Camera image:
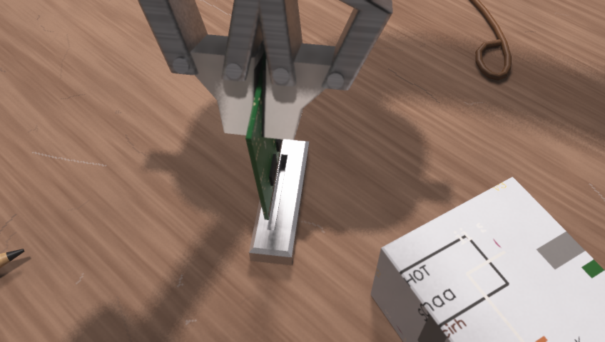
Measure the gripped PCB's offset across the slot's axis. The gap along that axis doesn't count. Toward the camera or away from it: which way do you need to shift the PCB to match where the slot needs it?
Away
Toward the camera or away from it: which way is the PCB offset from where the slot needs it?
Toward
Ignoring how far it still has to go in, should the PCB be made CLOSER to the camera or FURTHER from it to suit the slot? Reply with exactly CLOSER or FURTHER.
FURTHER
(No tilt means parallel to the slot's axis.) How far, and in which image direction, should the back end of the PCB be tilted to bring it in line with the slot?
2° to the right
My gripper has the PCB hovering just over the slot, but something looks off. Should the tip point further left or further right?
Further left.
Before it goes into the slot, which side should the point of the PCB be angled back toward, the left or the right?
It should be angled back toward the left.
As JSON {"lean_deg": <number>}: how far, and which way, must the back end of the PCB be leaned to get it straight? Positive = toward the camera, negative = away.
{"lean_deg": -7}
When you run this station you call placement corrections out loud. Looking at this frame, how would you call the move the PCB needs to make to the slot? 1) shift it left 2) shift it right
2
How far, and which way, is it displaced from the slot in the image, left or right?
0.9 mm left
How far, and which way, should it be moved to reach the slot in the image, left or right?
0.9 mm right
